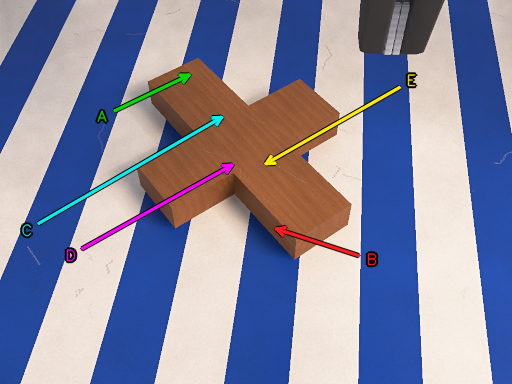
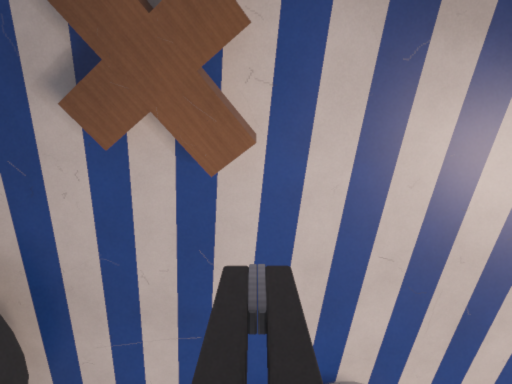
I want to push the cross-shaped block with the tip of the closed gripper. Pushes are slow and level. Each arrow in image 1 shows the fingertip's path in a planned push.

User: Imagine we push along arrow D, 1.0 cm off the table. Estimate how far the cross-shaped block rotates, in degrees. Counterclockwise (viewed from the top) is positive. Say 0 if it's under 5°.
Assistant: 15
